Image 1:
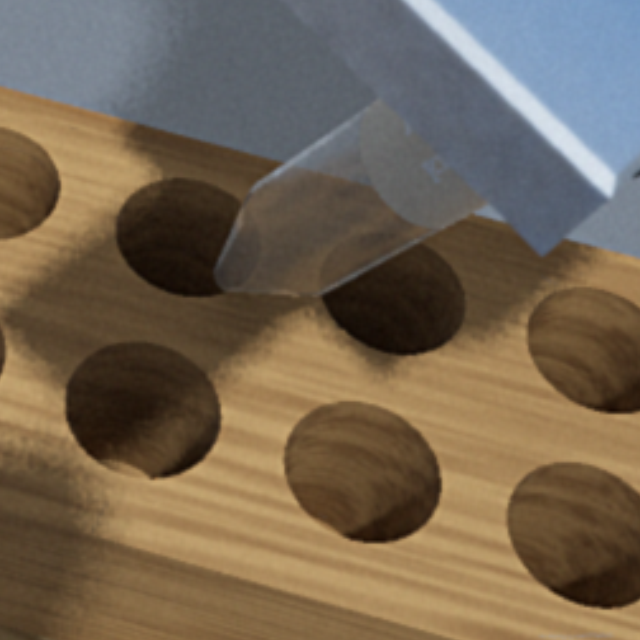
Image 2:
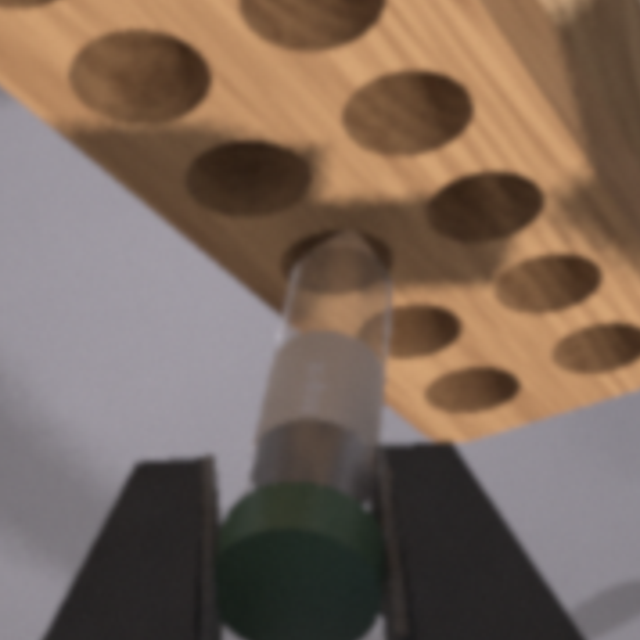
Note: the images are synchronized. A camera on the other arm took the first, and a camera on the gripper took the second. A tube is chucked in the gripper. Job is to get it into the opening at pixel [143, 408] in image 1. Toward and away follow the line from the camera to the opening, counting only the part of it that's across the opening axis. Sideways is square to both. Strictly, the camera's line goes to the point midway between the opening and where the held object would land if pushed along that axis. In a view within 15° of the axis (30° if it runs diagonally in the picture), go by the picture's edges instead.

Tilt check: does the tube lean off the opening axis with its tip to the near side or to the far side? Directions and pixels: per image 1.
far side
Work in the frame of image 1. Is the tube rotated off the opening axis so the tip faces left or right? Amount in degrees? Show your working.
Tip at (226, 277)
30 mm back along its center line: (398, 172)
If it were straight, that would be at (290, 108)
The difference has a component of 124.0 px right
At about 9.87 px/mm, that's 124.0 / 9.87 = 12.6 mm
Its back end leans asin(12.6 / 30) = 25° that way, so its tip points left
Answer: 25° left
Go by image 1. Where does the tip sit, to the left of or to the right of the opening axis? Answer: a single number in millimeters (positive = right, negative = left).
3.9
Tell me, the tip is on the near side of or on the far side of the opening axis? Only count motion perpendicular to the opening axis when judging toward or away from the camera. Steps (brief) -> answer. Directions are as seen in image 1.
Image 1: tip at (226, 277), opening at (143, 408)
Image 2: tip at (348, 240), opening at (484, 208)
Let g be the gap along the axis, d the offset away from image 1's camera, and s the offset to the right in image 1
s ≈ 3.9 mm
In image 1 it looks 18.1 mm out along the axis: 0.53 g + 0.85 d - 0.02 s = 18.1
In image 2 it looks 1.3 mm out along the axis: 0.82 g + 0.13 d - 0.56 s = 1.3
Solving: g = 1.0 mm, d = 20.8 mm
Answer: far side
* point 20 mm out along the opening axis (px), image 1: (176, 310)
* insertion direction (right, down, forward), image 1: [-0.09, 0.50, 0.86]
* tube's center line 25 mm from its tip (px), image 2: (333, 341)
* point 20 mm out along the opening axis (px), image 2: (506, 325)
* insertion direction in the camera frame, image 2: [-0.07, -0.72, 0.69]
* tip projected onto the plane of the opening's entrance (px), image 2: (348, 235)
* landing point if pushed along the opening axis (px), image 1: (224, 281)
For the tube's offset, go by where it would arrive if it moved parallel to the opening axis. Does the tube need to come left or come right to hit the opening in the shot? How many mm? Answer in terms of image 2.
Right, 21.0 mm
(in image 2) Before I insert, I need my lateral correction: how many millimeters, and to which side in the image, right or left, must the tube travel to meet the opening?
21.0 mm, right
